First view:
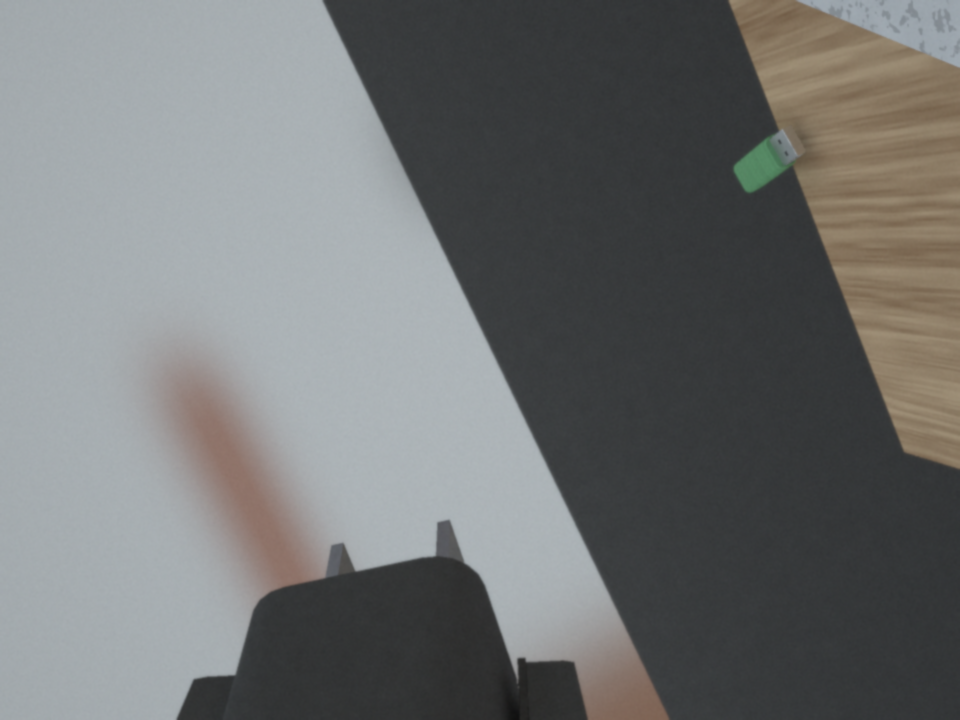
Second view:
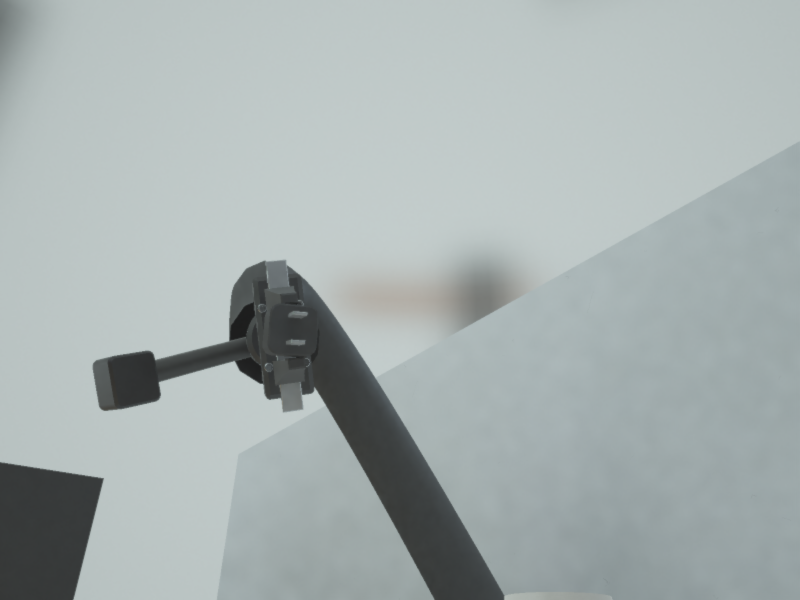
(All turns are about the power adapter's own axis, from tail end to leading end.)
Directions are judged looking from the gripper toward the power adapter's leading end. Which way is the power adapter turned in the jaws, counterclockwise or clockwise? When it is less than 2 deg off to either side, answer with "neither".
counterclockwise

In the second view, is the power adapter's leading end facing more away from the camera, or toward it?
toward
